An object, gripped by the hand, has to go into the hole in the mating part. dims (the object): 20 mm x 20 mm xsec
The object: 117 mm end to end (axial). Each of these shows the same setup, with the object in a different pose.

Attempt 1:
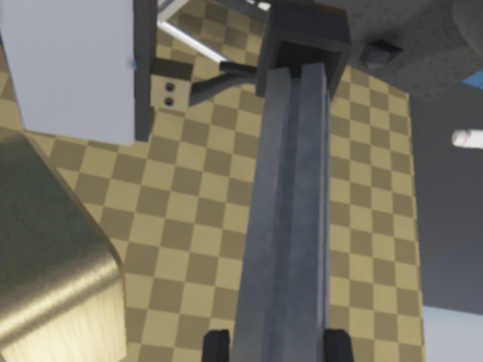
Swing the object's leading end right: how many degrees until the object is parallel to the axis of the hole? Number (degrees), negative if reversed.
-3

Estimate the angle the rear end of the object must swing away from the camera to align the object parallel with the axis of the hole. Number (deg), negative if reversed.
-5
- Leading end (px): (300, 87)
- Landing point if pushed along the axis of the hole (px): (300, 76)

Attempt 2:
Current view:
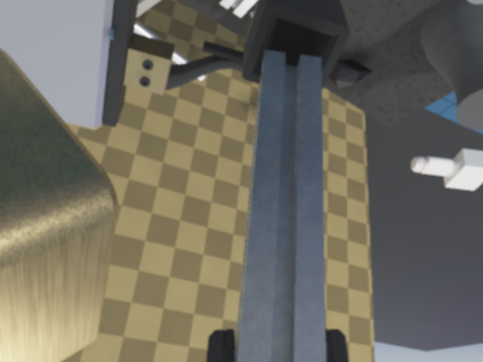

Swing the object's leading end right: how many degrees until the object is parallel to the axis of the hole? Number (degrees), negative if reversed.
-5

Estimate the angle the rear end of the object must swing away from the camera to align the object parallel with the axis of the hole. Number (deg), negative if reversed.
-13
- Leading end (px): (288, 74)
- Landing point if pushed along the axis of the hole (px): (287, 69)

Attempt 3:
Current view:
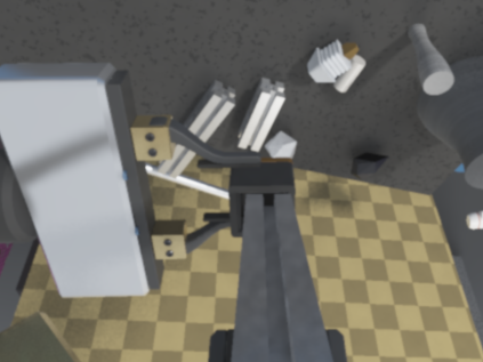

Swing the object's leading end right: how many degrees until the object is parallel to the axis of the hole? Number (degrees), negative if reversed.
1

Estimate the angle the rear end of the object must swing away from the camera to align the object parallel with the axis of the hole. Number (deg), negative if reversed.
19
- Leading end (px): (268, 215)
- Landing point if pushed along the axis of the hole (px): (267, 202)

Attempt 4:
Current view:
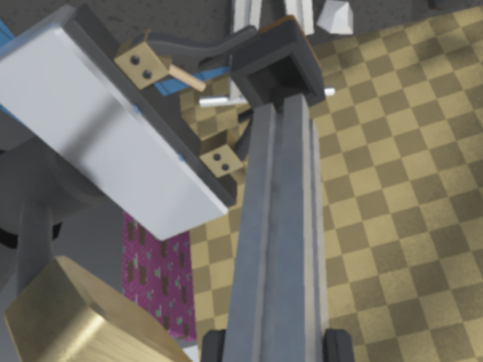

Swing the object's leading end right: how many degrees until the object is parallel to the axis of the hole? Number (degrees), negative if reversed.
-3

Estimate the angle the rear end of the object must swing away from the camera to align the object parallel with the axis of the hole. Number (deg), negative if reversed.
1
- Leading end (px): (286, 120)
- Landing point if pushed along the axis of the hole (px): (285, 97)

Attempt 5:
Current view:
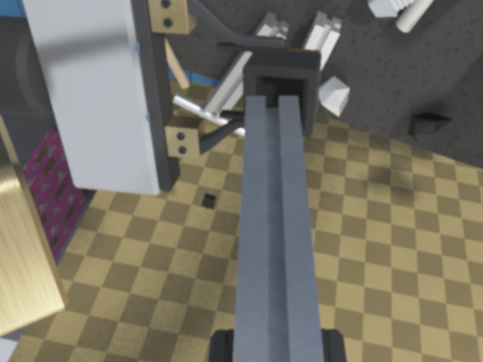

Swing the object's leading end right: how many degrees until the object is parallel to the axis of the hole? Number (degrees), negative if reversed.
14

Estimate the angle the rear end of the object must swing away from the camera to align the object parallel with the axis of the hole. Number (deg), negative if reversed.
-7
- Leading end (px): (272, 117)
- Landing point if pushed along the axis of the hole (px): (278, 101)

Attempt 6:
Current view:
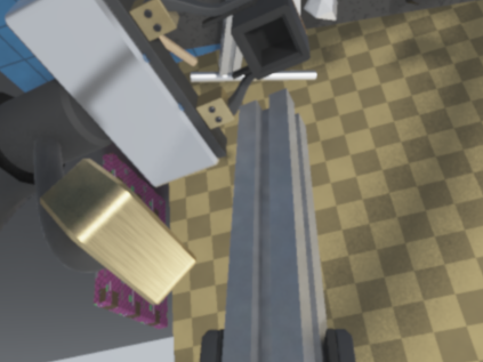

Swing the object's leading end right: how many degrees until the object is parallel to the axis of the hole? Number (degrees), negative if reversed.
0

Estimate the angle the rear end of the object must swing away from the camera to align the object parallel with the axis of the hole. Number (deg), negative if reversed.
0
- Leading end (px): (273, 116)
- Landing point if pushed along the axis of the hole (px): (271, 45)
